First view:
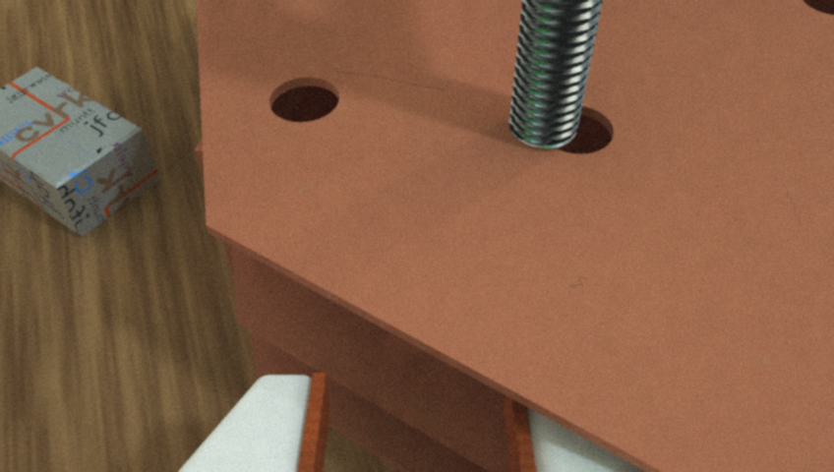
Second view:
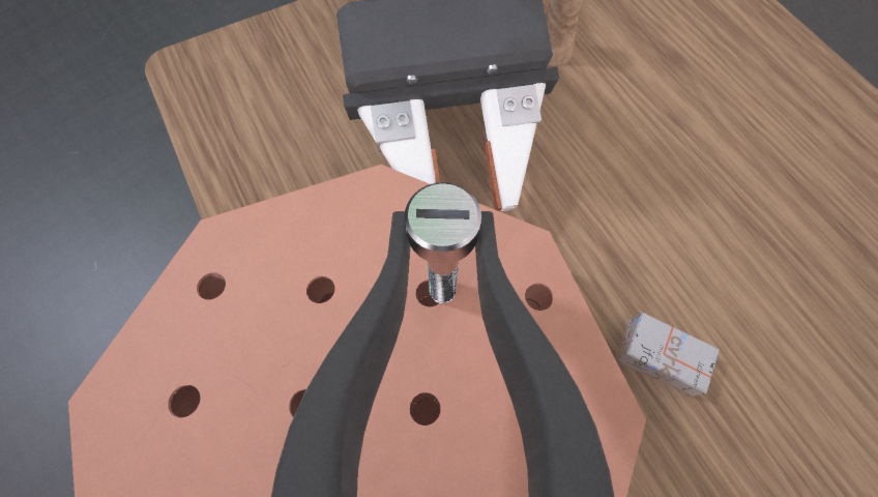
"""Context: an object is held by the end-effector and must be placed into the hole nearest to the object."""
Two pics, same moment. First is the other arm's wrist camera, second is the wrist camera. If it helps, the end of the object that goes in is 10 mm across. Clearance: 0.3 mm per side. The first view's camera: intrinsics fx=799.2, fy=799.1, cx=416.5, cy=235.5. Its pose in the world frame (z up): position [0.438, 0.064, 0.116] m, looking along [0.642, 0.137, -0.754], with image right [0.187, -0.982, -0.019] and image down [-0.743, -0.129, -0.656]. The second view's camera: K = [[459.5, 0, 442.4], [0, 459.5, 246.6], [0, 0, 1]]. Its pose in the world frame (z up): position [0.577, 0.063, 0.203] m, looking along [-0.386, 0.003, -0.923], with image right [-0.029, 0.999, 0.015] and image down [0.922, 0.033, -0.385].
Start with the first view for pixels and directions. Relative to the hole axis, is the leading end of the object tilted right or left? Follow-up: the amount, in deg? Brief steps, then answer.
Leading end at x=542, y=128
10 mm back along its center line: x=551, y=71
If it were straight, that would be at x=550, y=71
The difference has a component of 1.1 px right
At about 7.55 px/mm, that's 1.1 / 7.55 = 0.1 mm
Its top leans asin(0.1 / 10) = 1° that way, so its leading end points left
Final answer: Left, 1°

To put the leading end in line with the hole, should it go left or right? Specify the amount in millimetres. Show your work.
Leading end at x=542, y=128, hole at x=576, y=128
Gap along the axis ≈ 0.2 mm
Pushed straight in, it lands at x=542, y=129
Its miss has a component of 33.4 px left
Scale that way ≈ 7.06 px/mm
Offset = 33.4 / 7.06 = 4.7 mm
Final answer: Right, 4.7 mm

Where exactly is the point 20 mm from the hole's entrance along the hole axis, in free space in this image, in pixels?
x=597, y=7

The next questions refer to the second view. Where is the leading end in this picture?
x=442, y=291

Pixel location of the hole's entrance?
x=429, y=293

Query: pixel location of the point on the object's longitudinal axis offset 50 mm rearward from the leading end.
x=442, y=236

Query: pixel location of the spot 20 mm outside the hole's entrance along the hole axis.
x=429, y=275

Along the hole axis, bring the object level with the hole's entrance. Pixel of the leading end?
x=442, y=291
